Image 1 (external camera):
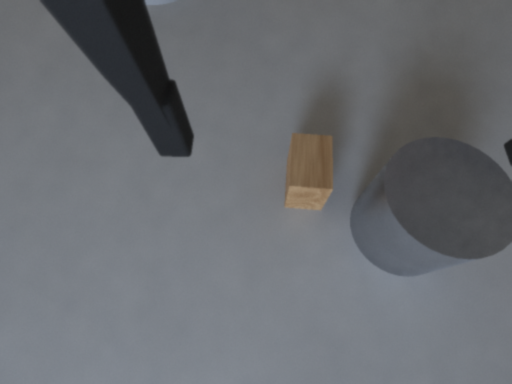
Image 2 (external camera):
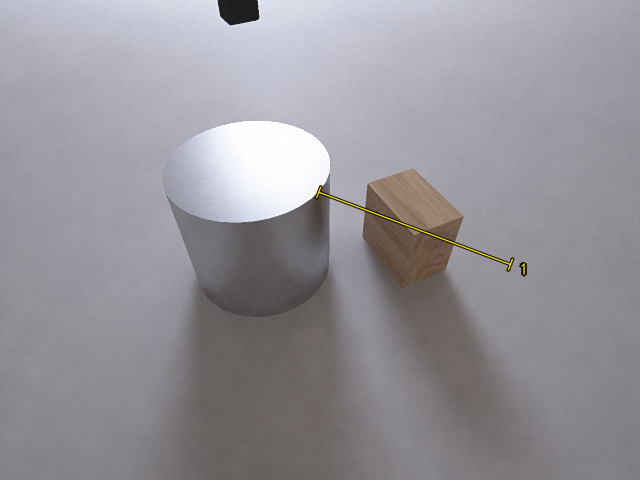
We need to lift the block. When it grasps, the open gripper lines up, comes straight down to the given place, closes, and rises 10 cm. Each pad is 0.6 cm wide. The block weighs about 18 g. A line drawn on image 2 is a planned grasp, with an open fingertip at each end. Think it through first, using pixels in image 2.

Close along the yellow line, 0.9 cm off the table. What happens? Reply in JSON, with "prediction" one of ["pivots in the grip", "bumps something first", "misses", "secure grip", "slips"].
Open fingertips: (318, 192) and (510, 264)
Way in: clear.
The fingers overlap it by 2.6 cm from their tips.
They meet a corner or a slope.
That's too steep for friction to hold.
Answer: {"prediction": "slips"}
